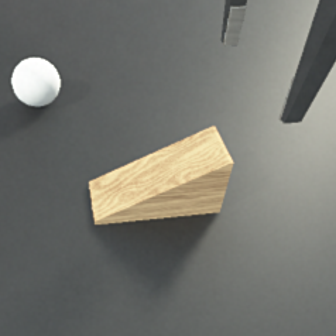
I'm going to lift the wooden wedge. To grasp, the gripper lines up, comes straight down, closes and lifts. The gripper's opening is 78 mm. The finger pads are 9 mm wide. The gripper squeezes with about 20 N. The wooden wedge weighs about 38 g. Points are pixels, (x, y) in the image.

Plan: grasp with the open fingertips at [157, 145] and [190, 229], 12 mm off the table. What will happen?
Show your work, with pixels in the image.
Way in: clear.
The fingers overlap it by 19 mm from their tips.
Width at the pads: 34 mm
Once gripped, the pads press on it head-on.
Weight: about 38 g
Center of mass: [172, 181], 0 mm horizontally from the middle of where it's gripped
The pads can hold that.
Answer: It's held firmly, and lifts cleanly.
